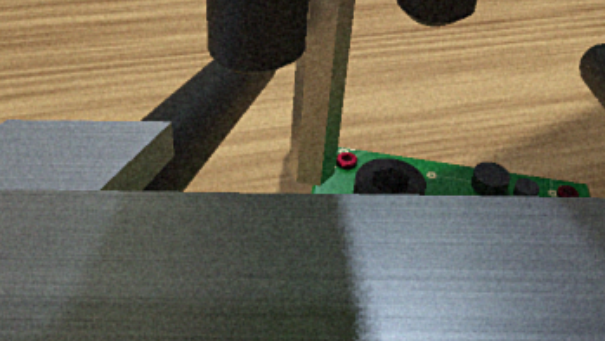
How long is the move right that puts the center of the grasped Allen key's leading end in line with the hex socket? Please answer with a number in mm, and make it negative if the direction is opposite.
12.9
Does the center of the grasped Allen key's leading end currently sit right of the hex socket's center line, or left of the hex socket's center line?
Left
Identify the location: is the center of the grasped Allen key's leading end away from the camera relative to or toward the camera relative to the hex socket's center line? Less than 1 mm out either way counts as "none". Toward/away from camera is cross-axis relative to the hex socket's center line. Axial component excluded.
Toward
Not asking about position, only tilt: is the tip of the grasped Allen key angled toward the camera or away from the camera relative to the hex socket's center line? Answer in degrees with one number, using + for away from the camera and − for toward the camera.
4
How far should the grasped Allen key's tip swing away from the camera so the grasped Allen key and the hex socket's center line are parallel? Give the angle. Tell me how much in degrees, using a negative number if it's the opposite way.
-4
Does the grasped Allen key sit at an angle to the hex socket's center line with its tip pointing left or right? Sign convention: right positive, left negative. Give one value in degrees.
0
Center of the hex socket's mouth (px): [390, 181]
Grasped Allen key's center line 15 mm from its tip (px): [318, 93]
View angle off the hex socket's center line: 50°
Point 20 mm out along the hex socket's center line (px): [407, 87]
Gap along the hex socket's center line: 12.1 mm
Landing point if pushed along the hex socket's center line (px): [305, 231]
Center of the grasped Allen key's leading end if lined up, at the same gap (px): [400, 126]
